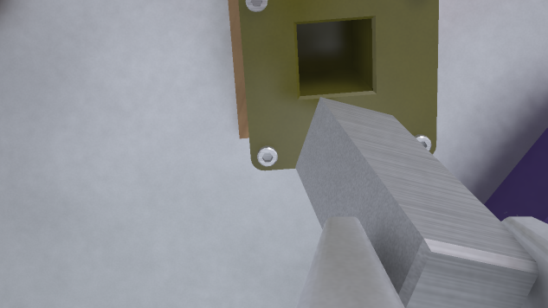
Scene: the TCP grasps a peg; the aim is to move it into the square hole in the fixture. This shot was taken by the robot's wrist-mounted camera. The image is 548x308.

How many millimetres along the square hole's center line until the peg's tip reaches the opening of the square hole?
29.5 mm

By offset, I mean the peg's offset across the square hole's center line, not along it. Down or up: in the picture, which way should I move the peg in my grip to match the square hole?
up

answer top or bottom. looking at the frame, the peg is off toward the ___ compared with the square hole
bottom

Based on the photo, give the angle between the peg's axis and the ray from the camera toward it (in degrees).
29°

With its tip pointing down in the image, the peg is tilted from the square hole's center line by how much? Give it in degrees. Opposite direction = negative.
-2

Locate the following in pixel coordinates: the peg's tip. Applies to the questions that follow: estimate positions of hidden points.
[342, 139]

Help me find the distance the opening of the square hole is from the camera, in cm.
16.8 cm

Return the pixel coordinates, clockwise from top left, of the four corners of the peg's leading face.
[321, 100], [385, 116], [361, 176], [300, 162]

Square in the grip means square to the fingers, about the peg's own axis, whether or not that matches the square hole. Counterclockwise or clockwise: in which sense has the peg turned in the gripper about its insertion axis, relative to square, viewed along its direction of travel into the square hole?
Clockwise

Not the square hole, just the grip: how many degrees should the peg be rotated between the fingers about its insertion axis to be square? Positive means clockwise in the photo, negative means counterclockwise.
-17°

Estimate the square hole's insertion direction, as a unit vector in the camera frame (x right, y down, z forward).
[0.00, -0.25, 0.97]

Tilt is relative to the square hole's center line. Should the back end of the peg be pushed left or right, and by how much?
Left, 5°

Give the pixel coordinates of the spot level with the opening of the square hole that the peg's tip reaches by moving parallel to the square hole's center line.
[324, 105]

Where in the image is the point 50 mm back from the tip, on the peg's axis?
[423, 256]

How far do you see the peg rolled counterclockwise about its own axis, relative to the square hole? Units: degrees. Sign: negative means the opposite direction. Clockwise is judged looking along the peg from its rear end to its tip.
-21

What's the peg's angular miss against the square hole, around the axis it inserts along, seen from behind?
21 degrees clockwise

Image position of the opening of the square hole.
[335, 58]

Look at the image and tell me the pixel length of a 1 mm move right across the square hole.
3.2

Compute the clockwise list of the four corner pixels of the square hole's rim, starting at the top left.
[296, 24], [372, 18], [373, 91], [300, 97]

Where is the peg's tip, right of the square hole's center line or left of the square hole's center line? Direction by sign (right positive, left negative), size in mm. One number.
-2.9

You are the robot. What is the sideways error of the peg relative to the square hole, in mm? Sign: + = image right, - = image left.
-2.9 mm

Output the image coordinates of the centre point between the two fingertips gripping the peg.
[424, 252]

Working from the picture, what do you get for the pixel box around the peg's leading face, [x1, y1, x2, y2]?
[300, 100, 385, 176]
